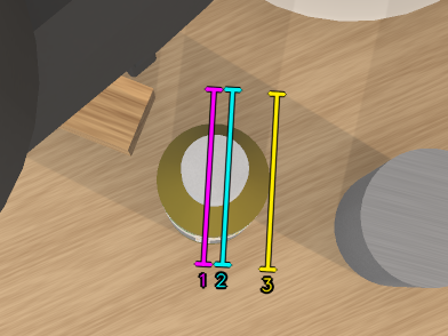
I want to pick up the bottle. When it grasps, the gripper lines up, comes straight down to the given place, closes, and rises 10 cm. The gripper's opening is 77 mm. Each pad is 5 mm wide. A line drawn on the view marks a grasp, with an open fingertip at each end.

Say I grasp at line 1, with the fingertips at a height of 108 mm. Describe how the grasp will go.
It's held firmly, and lifts cleanly.
